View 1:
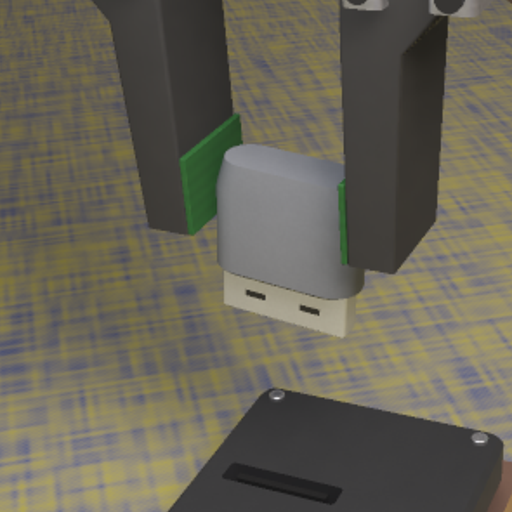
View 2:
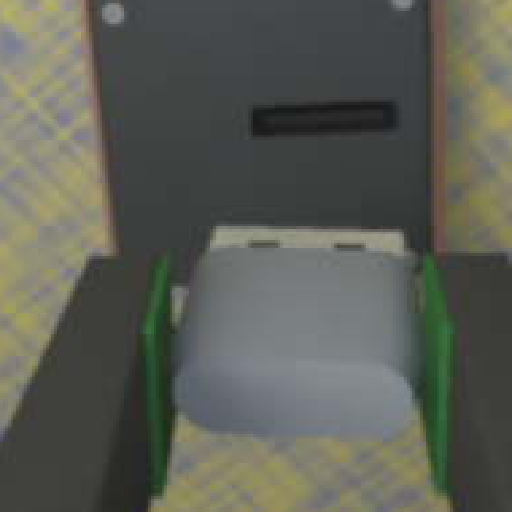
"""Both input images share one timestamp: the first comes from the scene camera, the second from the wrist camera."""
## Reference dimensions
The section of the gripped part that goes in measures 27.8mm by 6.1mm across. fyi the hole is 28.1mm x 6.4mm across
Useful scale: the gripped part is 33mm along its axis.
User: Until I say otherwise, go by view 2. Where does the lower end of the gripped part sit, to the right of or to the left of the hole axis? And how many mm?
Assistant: 3.8 mm left

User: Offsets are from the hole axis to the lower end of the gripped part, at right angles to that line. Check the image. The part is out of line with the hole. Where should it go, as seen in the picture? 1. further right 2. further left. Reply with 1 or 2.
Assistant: 1
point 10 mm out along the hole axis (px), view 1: (279, 448)
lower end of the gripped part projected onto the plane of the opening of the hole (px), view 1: (297, 485)
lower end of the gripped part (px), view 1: (288, 314)
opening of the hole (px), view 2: (324, 118)

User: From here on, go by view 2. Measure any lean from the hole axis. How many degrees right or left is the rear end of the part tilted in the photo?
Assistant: 4.5° left.
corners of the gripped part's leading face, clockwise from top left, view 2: (214, 225), (404, 231), (403, 267), (216, 261)

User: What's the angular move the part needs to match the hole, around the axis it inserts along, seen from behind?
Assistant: 2.2 degrees counterclockwise

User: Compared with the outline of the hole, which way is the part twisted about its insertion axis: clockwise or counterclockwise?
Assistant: It's twisted clockwise.
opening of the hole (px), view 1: (281, 483)
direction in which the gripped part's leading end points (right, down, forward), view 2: [0.08, -0.33, 0.94]
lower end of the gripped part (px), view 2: (308, 246)
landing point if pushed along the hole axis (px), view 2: (304, 121)
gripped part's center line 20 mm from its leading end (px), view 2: (299, 328)

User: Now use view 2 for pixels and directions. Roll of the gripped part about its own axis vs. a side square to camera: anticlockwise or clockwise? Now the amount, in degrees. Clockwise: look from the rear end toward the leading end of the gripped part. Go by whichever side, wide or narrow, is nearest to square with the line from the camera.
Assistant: 5.9° anticlockwise
